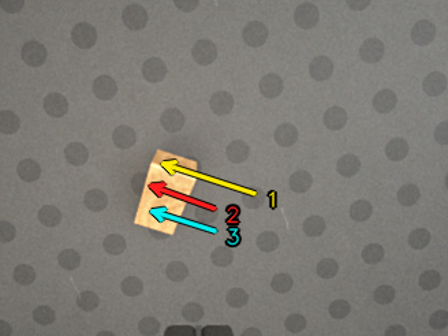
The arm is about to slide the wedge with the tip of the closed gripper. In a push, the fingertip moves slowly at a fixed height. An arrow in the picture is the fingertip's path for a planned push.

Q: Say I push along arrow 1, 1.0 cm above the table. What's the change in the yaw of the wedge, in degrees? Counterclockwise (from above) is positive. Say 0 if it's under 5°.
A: 57
